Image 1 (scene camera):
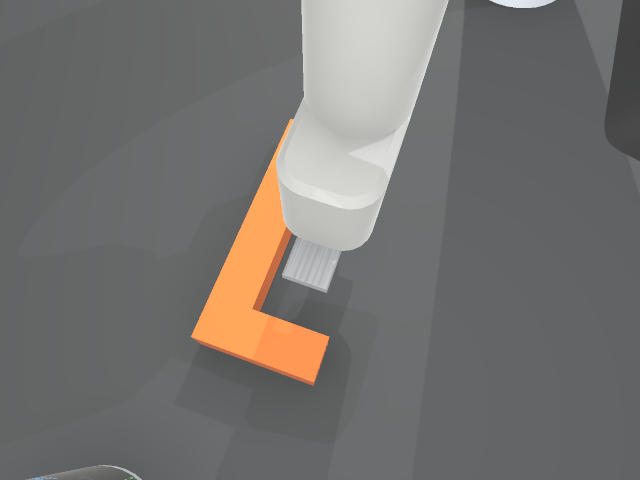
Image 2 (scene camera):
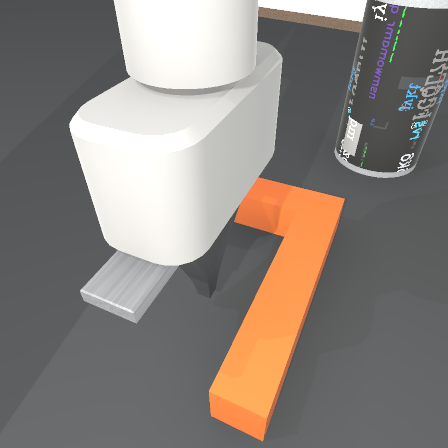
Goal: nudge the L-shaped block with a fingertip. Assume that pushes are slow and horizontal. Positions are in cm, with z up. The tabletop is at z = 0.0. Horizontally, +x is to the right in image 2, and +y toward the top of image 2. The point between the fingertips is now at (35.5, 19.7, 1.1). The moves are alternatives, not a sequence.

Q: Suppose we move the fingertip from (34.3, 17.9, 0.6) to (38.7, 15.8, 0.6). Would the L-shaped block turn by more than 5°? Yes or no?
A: Yes

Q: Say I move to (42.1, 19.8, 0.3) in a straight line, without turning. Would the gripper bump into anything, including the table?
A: Yes.

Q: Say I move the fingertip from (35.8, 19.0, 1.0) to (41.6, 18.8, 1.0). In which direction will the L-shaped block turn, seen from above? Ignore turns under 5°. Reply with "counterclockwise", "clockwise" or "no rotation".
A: counterclockwise

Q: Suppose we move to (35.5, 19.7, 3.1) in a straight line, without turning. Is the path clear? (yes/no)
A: yes

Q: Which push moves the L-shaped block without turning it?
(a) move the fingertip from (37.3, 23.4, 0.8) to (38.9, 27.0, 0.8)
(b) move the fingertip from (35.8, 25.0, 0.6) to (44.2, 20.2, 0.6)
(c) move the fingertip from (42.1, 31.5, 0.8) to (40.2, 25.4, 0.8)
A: (c)

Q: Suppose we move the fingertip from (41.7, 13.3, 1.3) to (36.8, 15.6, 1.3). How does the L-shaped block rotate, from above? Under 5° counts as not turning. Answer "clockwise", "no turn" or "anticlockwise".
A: clockwise

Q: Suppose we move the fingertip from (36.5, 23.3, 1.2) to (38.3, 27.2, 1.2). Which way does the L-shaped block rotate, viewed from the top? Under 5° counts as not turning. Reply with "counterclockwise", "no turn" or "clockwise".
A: clockwise

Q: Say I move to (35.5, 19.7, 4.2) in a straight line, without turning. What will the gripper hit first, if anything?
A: Nothing

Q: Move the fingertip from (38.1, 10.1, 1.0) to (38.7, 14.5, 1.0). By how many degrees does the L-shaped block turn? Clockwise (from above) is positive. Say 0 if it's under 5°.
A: 0

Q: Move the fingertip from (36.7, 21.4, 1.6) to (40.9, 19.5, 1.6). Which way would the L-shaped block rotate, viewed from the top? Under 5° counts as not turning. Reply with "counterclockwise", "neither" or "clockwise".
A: counterclockwise
